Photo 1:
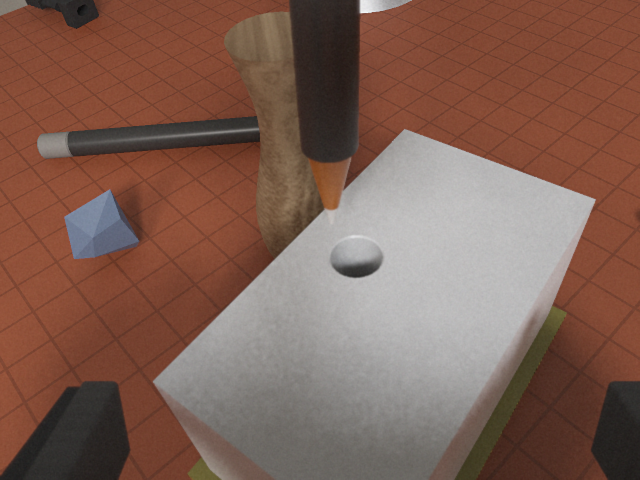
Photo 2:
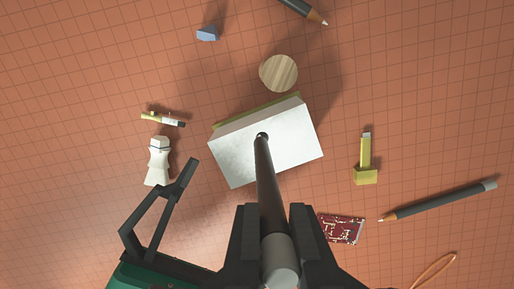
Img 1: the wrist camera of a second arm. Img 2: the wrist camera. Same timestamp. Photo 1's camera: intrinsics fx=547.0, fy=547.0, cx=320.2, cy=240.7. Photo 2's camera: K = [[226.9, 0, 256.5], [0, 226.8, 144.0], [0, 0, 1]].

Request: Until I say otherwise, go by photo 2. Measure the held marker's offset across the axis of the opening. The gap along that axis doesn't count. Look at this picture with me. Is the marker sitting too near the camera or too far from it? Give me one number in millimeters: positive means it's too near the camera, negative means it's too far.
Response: +5.7 mm

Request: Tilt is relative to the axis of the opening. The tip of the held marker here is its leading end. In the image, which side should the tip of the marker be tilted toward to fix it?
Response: Right

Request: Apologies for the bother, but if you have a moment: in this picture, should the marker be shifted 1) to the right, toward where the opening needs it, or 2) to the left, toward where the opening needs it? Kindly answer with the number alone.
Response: 1

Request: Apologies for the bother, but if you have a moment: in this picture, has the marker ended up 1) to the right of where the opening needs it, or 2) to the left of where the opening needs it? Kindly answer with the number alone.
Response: 2

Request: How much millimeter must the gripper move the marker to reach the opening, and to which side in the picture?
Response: 2.8 mm to the right
